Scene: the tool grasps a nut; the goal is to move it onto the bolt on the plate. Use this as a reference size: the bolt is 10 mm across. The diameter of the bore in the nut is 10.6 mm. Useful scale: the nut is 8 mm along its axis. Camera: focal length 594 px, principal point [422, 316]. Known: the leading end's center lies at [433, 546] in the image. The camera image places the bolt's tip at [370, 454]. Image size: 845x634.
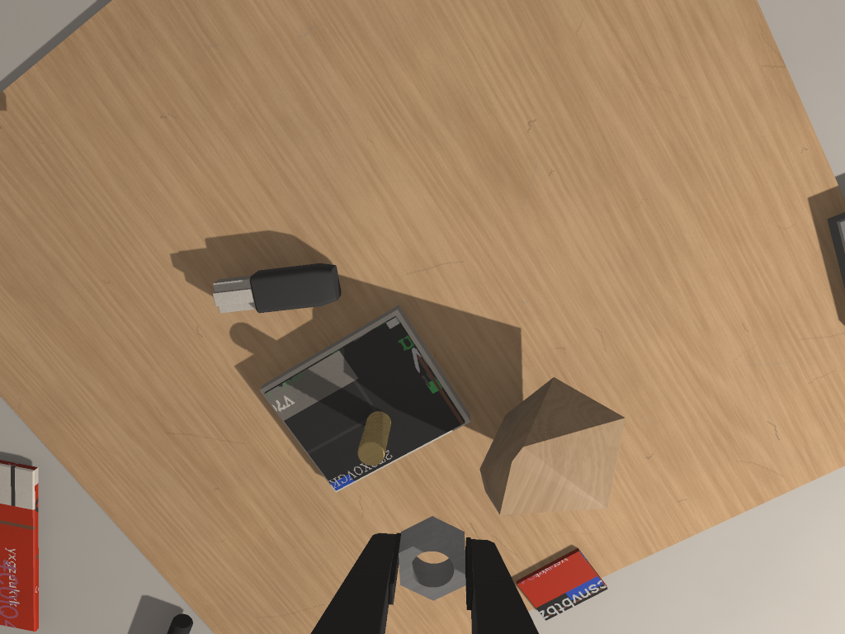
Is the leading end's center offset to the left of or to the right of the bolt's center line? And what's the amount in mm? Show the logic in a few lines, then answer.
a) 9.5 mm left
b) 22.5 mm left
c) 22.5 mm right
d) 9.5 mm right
Leading end at [433, 546], bolt at [370, 454]
Gap along the axis ≈ 58.5 mm
Pushed straight on, it lands at [438, 434]
Its miss has a component of 63.8 px to the right
Scale that way ≈ 2.84 px/mm
Offset = 63.8 / 2.84 = 22.5 mm
Final answer: c
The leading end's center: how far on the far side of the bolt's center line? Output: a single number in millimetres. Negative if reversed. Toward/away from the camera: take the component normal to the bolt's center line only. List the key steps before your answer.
Leading end at [433, 546], bolt at [370, 454]
Gap along the axis ≈ 58.5 mm
Pushed straight on, it lands at [438, 434]
Its miss has a component of 30.0 px nearer to the camera
Scale that way ≈ 2.51 px/mm
Offset = 30.0 / 2.51 = 12.0 mm
Final answer: -12.0
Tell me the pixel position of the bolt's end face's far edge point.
[369, 465]
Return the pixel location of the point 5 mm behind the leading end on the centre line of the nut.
[432, 559]
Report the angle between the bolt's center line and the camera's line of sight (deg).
31°
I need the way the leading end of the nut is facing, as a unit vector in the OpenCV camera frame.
[0.05, -0.29, 0.96]
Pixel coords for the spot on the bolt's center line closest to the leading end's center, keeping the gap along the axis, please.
[341, 570]
